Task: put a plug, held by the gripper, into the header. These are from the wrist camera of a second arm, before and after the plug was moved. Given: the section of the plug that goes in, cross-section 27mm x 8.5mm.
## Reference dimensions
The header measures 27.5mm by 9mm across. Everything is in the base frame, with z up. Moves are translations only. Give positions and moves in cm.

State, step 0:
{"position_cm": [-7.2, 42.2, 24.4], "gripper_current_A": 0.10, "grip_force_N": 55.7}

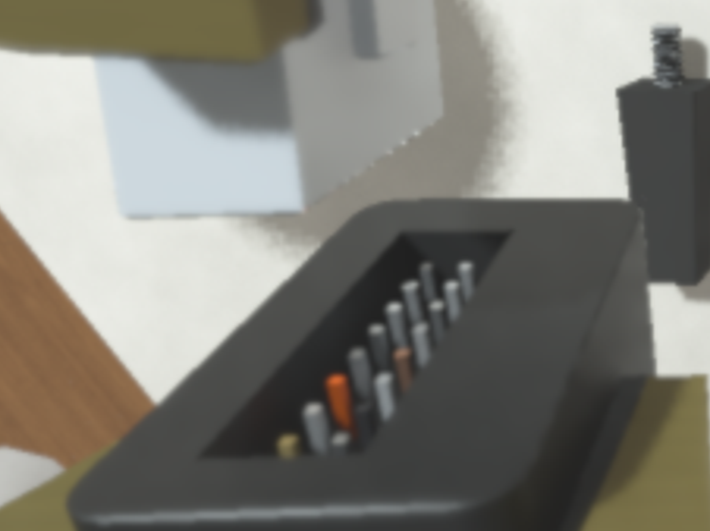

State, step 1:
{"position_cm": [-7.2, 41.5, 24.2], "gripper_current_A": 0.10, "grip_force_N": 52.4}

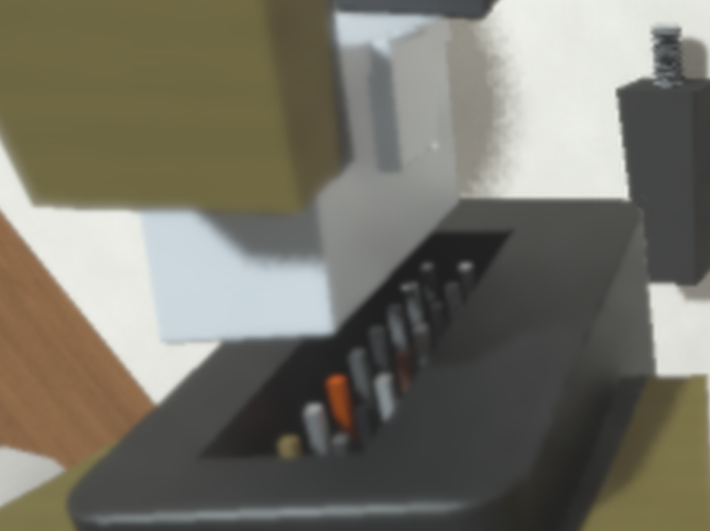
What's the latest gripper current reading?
0.10 A
